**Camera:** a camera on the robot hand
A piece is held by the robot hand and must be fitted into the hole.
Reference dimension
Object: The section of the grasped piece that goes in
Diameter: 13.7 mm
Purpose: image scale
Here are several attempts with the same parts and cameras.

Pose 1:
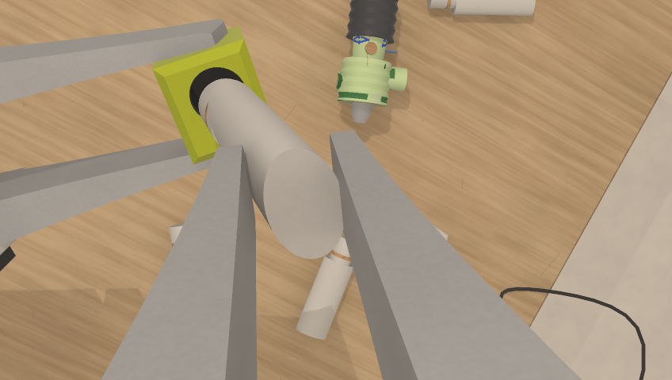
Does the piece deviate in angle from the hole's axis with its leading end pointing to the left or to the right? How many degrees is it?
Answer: 9° left

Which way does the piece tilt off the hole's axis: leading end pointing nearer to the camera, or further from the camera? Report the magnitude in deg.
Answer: 1° further

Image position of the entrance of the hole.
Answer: (218, 95)

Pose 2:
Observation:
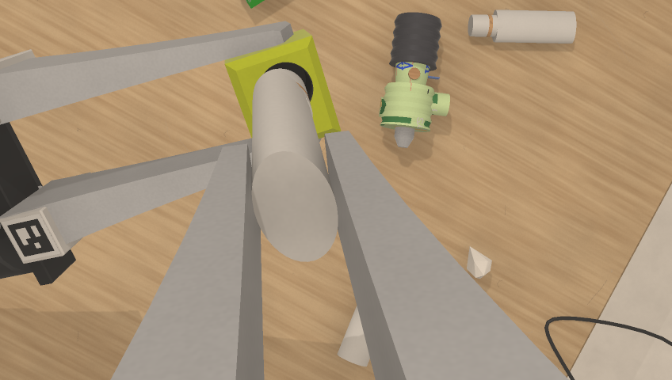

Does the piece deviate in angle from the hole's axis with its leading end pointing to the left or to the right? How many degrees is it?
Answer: 2° right

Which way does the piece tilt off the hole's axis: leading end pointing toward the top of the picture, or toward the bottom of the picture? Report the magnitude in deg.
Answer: 5° up

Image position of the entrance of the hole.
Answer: (286, 89)

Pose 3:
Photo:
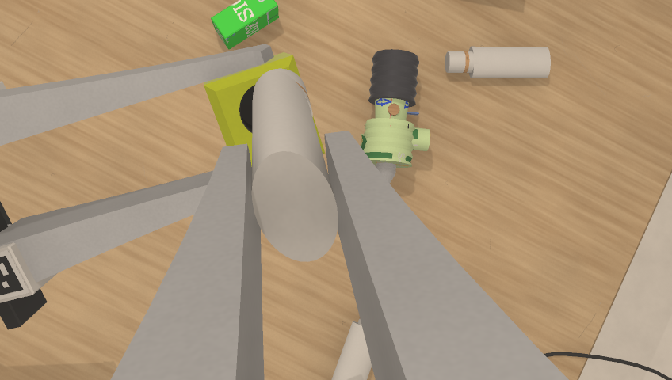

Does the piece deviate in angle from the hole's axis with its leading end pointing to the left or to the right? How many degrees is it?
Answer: 4° right

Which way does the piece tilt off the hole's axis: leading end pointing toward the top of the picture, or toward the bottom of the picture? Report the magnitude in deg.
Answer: 10° up

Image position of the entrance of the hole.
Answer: (267, 110)

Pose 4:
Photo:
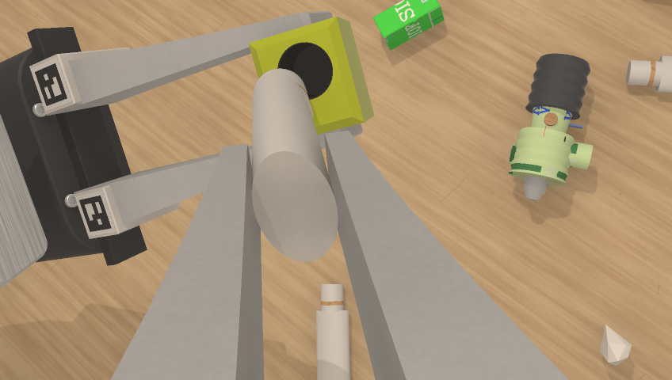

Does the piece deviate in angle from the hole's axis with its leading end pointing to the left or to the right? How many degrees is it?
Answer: 17° left

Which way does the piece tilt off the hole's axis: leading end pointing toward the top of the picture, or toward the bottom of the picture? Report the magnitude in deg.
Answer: 13° up

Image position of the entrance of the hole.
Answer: (305, 71)

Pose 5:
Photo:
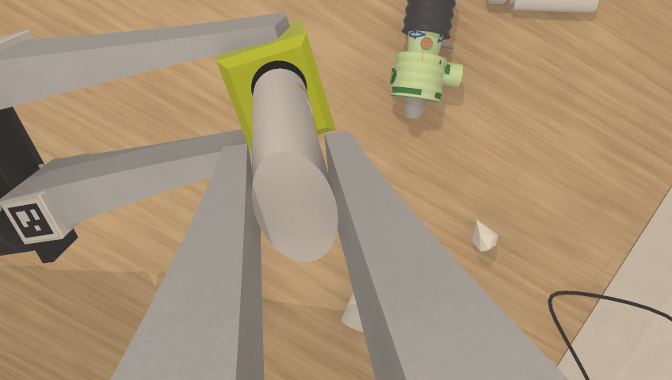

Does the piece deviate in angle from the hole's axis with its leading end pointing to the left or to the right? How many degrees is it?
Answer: 0°

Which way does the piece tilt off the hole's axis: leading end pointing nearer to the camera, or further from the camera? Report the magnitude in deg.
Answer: 0°

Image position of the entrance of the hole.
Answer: (279, 88)

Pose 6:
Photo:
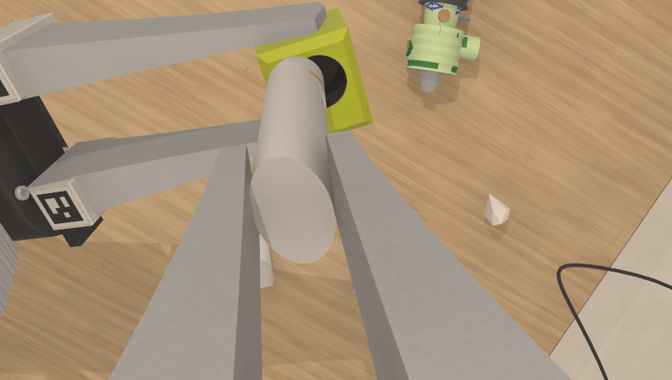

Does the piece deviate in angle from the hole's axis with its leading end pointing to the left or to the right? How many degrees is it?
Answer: 4° right

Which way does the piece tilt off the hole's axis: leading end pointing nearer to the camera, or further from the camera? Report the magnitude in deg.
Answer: 2° further

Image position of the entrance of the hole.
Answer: (319, 82)

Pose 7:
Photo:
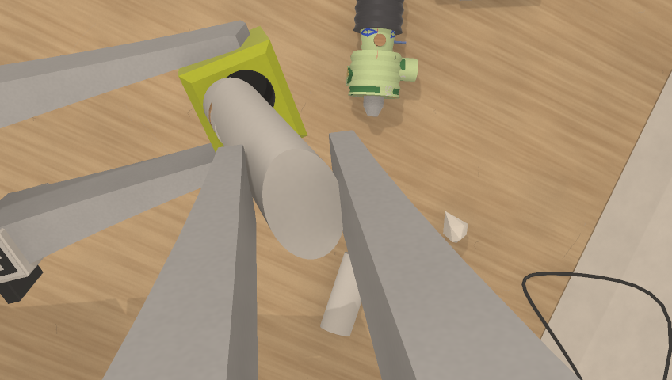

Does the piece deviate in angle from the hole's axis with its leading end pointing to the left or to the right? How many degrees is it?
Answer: 7° left

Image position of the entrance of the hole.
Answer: (246, 98)

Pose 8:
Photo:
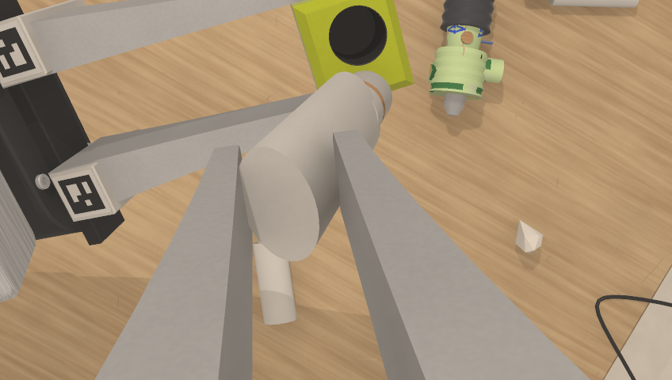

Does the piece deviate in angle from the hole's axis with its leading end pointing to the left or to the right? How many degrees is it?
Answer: 22° right

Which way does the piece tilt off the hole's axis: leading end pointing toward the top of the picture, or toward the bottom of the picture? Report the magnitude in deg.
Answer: 3° up

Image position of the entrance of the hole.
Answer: (358, 36)
